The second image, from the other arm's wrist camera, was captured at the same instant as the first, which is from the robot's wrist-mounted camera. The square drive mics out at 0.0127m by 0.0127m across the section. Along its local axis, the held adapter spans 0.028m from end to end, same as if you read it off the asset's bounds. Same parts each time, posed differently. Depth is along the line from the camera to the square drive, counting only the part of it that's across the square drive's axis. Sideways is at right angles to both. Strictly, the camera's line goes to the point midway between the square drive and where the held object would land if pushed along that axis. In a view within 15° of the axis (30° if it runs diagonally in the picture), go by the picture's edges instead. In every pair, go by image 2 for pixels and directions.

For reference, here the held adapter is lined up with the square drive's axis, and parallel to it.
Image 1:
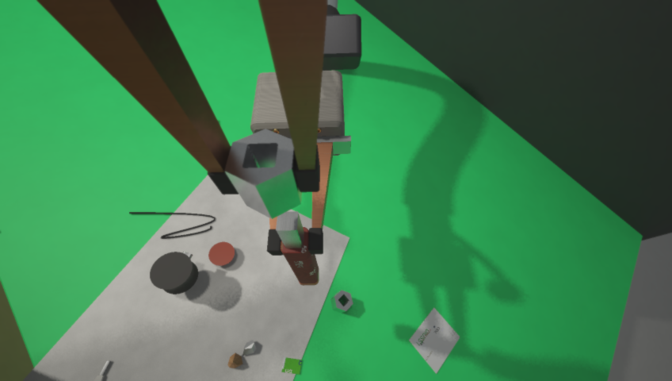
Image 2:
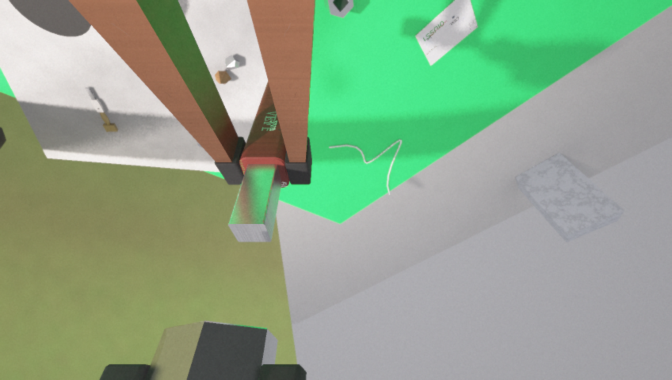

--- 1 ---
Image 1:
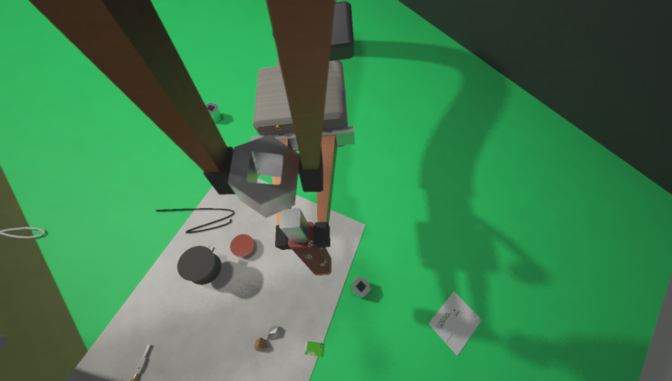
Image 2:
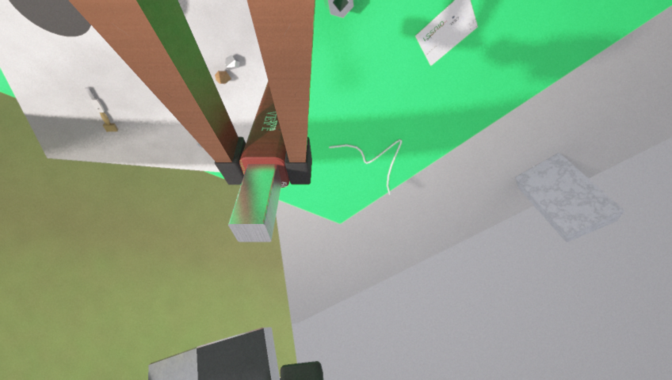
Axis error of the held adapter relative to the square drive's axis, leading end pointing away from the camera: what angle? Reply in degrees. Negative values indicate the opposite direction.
-6
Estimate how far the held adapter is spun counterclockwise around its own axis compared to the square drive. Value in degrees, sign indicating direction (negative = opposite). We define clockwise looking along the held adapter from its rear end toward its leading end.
-3
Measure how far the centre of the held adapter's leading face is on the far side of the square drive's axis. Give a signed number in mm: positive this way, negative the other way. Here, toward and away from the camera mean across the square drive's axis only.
-0.8
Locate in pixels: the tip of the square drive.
[250, 233]
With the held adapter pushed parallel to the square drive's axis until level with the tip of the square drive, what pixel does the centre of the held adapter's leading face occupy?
[247, 231]

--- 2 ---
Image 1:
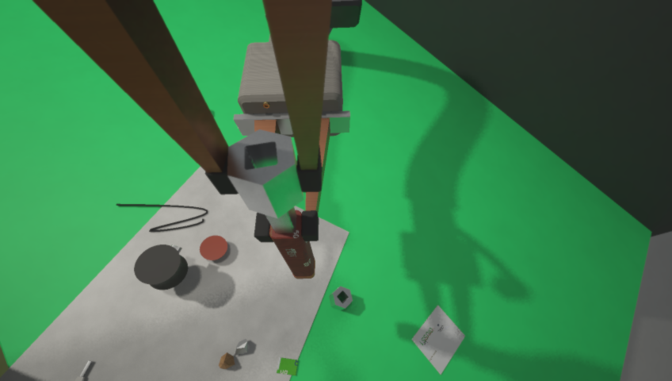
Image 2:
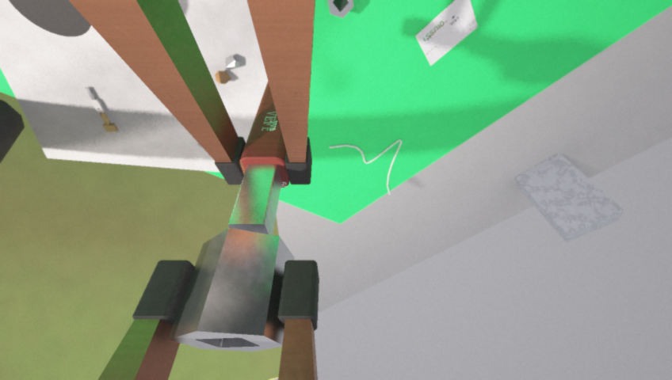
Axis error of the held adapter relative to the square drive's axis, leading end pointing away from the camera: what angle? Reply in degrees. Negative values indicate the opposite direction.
0
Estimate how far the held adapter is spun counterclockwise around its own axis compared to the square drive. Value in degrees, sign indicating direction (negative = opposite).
+10
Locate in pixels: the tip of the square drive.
[250, 233]
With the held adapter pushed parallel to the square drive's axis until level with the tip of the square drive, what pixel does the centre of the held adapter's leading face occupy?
[254, 233]

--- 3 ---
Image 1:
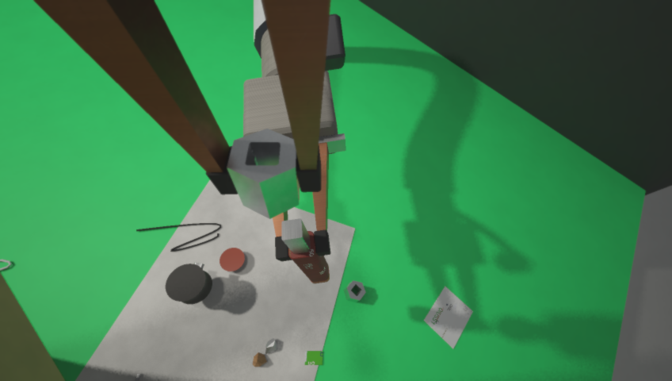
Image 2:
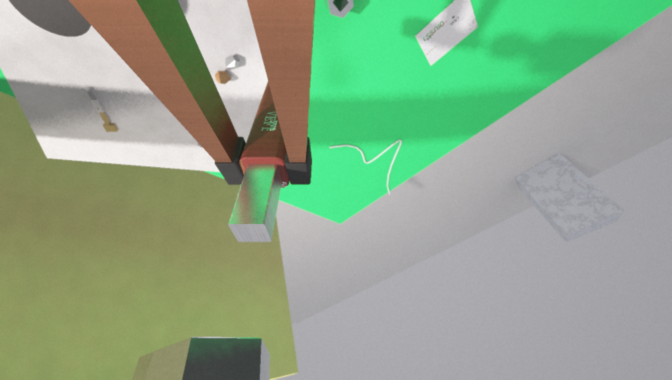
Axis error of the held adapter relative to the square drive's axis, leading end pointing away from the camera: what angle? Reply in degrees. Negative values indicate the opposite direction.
+8
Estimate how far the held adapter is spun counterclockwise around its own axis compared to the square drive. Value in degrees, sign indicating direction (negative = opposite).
-4
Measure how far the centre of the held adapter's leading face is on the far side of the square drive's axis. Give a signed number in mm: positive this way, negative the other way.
-4.2
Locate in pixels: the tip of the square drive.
[250, 233]
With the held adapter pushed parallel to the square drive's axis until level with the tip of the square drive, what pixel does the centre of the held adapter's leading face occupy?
[246, 226]

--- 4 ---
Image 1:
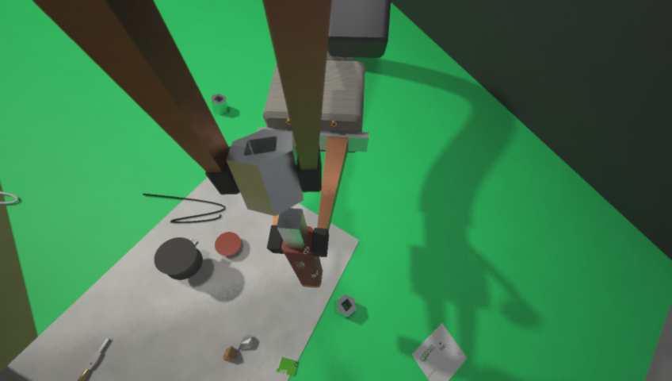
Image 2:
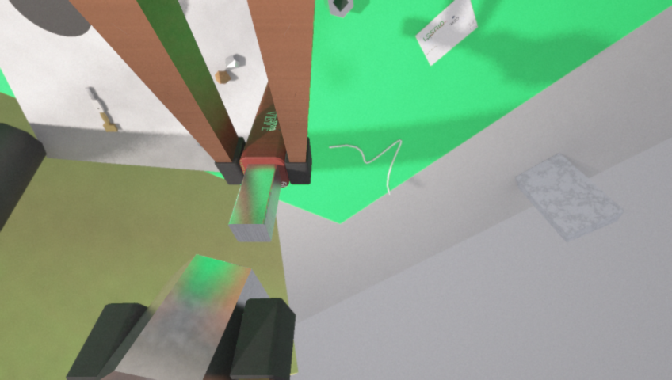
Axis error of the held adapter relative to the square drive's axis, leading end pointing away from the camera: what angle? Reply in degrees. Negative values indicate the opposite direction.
+13
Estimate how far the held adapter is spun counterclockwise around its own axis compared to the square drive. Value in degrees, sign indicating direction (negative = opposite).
+14
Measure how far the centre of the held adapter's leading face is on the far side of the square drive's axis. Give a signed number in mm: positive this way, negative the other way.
-0.8
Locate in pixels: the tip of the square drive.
[250, 233]
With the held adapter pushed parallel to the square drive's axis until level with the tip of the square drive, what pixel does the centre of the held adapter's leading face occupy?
[239, 230]
